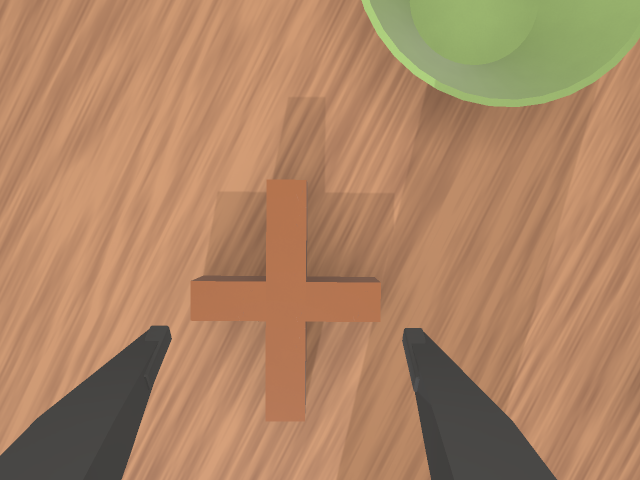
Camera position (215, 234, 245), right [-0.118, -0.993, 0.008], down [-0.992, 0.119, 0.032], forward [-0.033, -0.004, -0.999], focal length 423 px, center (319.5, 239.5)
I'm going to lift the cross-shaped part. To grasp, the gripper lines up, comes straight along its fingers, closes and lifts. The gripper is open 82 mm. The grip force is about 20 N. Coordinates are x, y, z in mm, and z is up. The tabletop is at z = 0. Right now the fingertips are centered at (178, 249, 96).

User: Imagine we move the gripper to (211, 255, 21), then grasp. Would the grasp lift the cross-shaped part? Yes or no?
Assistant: Yes

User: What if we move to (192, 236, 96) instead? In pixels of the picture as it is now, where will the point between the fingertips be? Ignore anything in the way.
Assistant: (319, 290)

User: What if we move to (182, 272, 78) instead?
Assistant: (232, 320)

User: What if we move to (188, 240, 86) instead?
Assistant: (308, 298)
